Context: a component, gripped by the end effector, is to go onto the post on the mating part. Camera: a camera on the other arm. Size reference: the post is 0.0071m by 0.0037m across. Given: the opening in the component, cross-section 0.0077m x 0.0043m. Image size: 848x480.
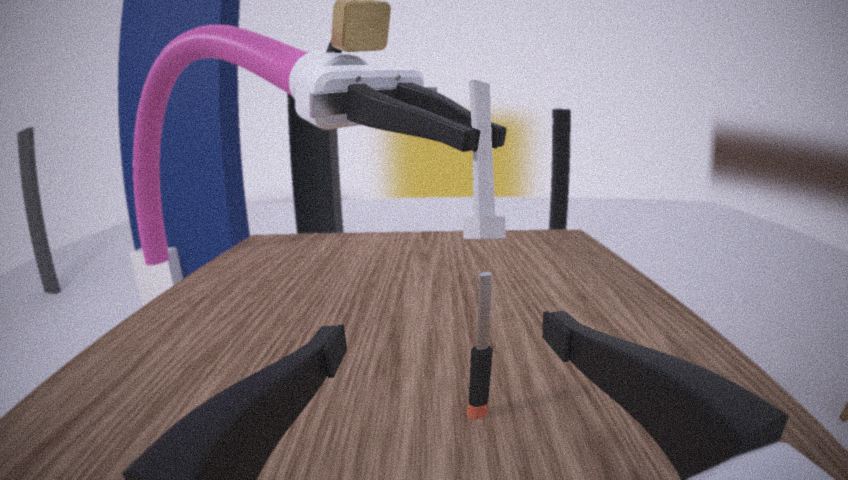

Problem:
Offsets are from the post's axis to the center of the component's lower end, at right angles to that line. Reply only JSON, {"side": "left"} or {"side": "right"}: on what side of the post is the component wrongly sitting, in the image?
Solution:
{"side": "left"}
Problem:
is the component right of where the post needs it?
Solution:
no
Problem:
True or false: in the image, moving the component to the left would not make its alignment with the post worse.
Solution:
False
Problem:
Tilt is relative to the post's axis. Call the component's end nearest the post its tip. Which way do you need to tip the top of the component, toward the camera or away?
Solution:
toward
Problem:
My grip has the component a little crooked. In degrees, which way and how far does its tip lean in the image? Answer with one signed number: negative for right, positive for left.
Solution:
-2°
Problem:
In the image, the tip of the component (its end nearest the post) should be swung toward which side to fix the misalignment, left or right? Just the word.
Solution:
left
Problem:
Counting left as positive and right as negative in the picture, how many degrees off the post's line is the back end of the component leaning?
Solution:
2°
